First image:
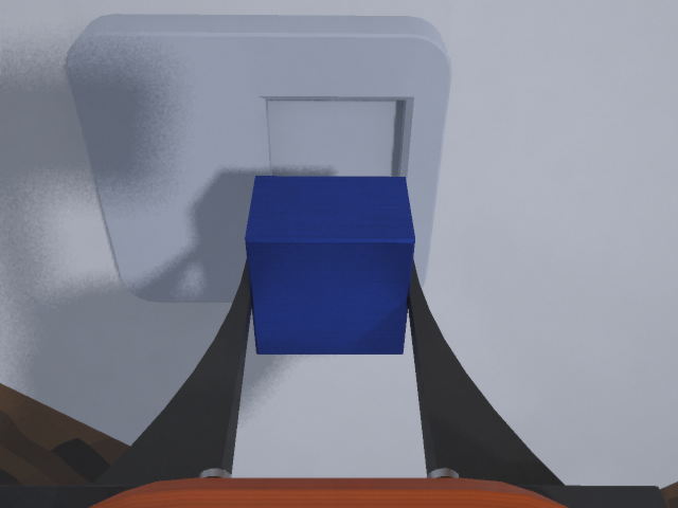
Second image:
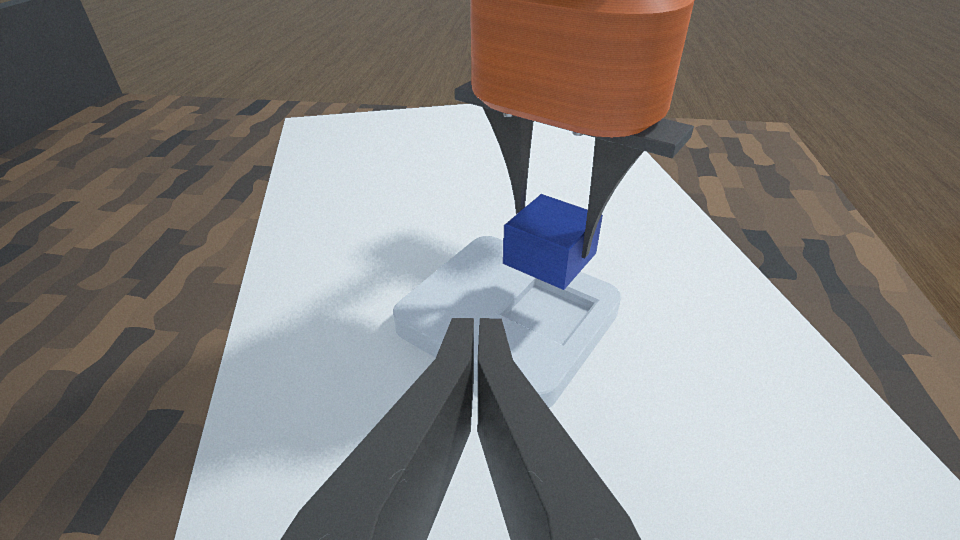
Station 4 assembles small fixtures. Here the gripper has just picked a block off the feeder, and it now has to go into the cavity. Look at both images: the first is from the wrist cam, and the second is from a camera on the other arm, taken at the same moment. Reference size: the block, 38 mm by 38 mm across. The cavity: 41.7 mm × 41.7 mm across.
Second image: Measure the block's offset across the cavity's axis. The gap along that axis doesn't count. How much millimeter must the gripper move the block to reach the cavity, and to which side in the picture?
2 mm to the right
